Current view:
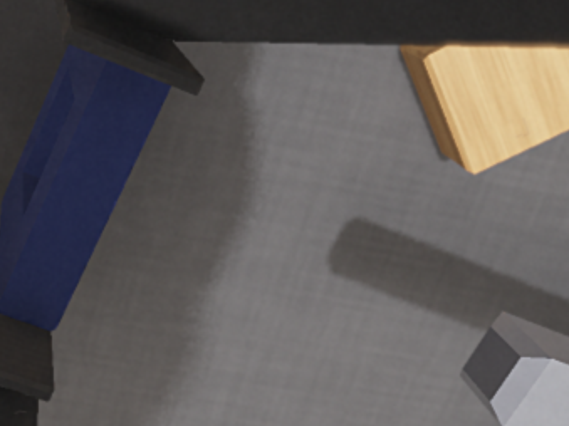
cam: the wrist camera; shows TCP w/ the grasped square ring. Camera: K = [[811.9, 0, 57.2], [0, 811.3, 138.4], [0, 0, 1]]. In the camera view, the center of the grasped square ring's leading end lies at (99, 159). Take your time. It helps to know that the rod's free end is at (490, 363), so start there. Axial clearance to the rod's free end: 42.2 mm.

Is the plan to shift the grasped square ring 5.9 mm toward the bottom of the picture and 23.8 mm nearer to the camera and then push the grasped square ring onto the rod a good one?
Yes. It's already straight, so go ahead.
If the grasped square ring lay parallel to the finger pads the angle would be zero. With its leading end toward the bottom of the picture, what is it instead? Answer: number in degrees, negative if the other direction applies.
0
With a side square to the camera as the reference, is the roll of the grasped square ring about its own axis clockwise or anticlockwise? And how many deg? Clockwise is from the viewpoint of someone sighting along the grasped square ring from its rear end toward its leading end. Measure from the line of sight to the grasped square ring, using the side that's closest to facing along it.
Clockwise, 17°
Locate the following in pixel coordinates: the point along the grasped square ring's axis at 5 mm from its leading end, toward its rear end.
(63, 145)
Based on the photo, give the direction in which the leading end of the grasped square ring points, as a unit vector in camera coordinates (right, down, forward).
[0.92, 0.36, 0.15]
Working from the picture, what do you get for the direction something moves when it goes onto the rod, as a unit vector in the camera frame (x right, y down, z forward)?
[0.92, 0.36, 0.15]
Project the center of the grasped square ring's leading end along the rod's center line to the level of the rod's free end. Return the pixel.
(385, 269)
